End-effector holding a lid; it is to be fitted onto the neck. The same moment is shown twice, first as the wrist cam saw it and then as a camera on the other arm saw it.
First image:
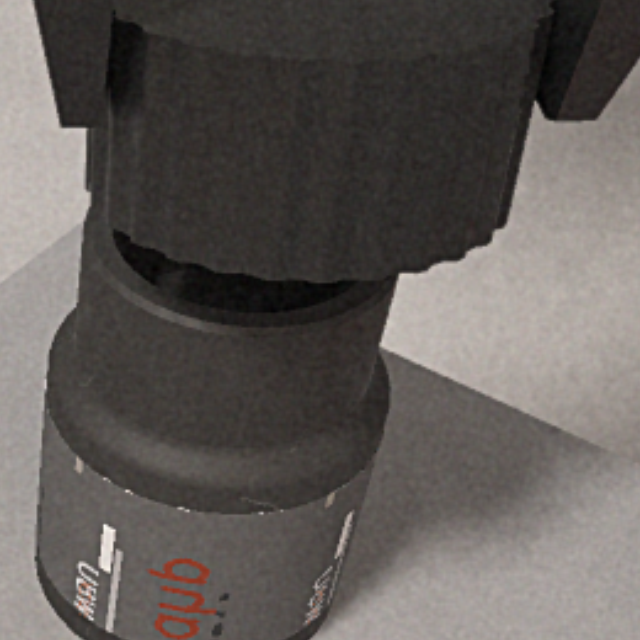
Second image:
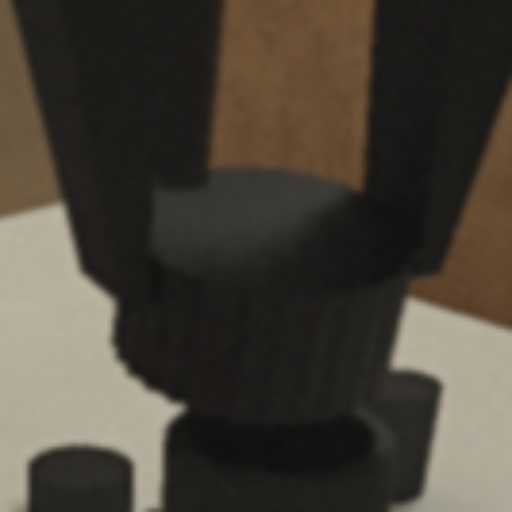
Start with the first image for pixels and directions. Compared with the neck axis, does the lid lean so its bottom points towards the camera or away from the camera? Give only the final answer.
towards
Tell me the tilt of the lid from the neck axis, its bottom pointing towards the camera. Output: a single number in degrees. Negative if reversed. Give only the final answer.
+9
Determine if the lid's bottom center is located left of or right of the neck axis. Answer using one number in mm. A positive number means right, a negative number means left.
+4
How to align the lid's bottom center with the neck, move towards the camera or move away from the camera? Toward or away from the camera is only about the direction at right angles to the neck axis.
away
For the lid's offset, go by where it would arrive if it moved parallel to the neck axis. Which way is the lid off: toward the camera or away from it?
Toward the camera, 5 mm.
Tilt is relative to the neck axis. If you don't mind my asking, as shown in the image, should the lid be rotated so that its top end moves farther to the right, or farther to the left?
Its top end should move 4° farther to the right.
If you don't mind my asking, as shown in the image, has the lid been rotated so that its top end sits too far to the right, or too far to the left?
Its top end sits 4° too far to the left.
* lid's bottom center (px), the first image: (292, 186)
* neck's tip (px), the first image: (241, 232)
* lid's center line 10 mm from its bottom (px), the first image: (307, 69)
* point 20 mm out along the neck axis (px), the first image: (277, 28)
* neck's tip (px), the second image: (279, 433)
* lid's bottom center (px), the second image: (249, 350)
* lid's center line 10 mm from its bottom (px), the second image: (261, 278)
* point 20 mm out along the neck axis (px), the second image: (292, 278)
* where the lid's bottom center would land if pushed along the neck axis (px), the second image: (244, 417)
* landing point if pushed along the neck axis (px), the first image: (275, 272)
